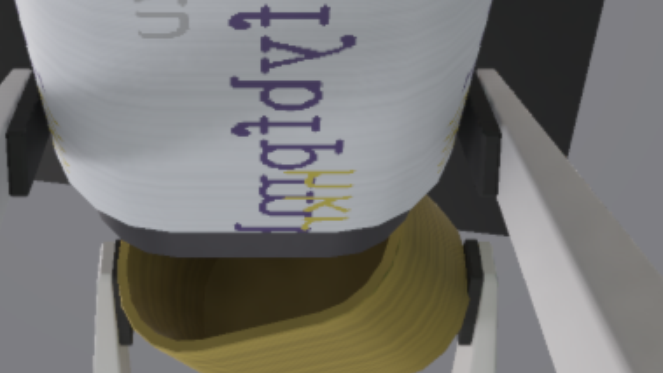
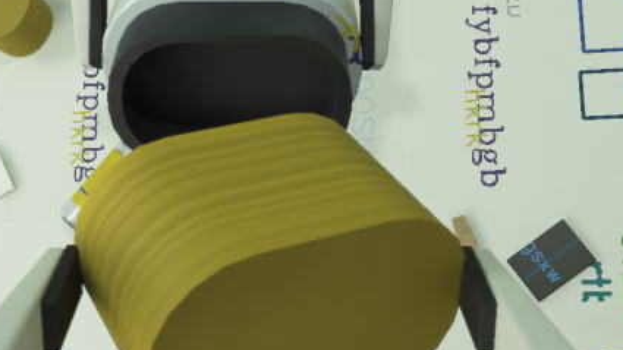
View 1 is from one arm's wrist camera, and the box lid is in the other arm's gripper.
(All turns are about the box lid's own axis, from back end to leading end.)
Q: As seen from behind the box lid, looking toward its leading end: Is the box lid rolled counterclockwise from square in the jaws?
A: no
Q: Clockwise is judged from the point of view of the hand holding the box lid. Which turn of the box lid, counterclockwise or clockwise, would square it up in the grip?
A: counterclockwise
